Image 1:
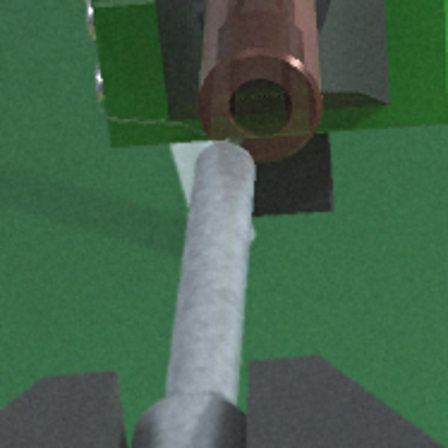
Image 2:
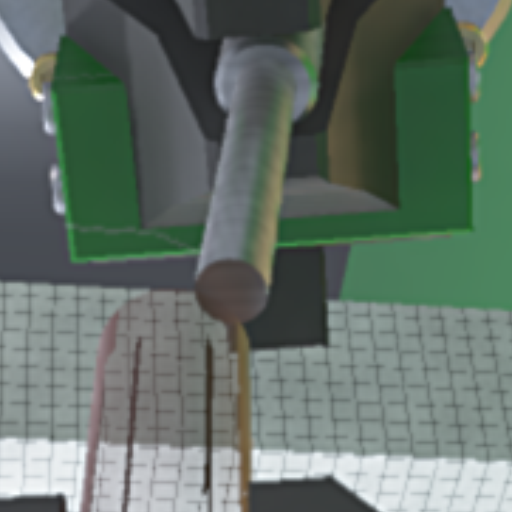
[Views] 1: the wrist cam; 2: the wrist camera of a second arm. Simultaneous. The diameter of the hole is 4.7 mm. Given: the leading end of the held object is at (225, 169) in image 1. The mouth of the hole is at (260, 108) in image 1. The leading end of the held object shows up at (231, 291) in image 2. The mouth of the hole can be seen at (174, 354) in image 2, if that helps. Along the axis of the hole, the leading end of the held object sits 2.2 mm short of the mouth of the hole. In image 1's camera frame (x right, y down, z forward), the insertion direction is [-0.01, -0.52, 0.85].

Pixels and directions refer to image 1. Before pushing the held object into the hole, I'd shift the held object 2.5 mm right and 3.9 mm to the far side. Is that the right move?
Not yet. That move goes the wrong way. Swing the held object's tail end 5° to the near side, pivoting on its tip. Shift the held object 2.5 mm right and 3.9 mm to the near side. Then slide it straight in.
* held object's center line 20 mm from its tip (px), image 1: (208, 322)
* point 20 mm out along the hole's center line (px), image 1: (259, 230)
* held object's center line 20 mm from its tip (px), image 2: (254, 155)
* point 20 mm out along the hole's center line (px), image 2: (180, 223)
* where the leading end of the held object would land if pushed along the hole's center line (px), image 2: (231, 307)
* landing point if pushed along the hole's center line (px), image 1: (225, 156)
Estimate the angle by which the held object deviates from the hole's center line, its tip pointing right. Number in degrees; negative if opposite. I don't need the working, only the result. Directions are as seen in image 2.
-5
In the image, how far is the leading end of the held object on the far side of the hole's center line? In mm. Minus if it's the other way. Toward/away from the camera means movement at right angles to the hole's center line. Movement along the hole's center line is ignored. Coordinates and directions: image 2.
-3.2
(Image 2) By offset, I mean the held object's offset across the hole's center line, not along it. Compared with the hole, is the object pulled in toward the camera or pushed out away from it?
Pulled in
